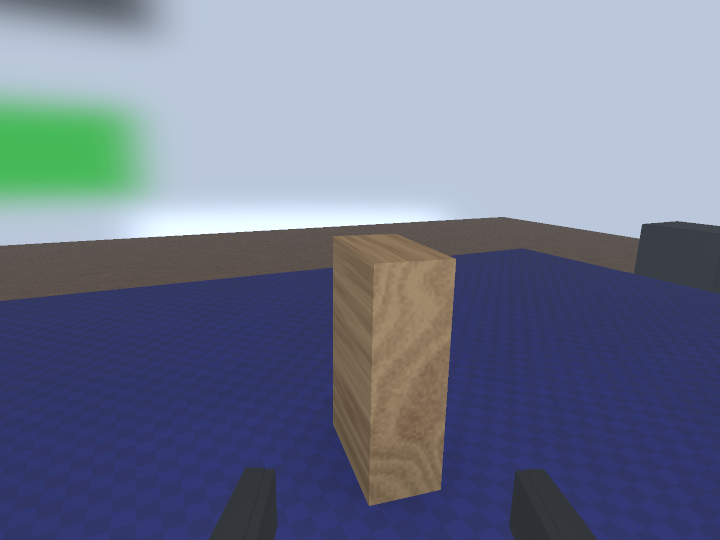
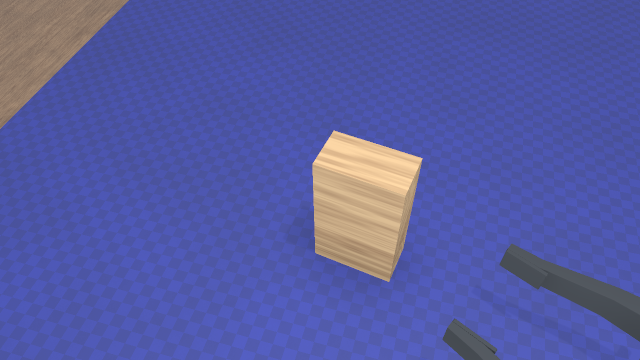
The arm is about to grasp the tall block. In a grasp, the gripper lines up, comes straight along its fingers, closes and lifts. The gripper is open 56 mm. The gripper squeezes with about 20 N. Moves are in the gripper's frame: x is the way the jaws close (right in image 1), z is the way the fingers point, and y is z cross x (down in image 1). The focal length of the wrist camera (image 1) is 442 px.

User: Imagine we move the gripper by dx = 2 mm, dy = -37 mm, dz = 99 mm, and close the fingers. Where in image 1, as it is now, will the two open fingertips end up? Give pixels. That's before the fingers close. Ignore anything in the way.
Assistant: (318, 257) and (447, 259)

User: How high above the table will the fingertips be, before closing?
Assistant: 88 mm

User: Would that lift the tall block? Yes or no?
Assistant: Yes

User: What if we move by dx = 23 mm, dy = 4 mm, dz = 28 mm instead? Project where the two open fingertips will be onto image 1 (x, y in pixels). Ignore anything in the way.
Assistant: (368, 441) and (553, 443)

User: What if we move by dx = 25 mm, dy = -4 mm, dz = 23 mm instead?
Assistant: (379, 425) and (573, 427)

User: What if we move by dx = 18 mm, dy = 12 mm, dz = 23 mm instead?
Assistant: (352, 475) and (541, 476)

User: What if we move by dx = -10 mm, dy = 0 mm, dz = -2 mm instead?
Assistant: (231, 504) and (472, 505)
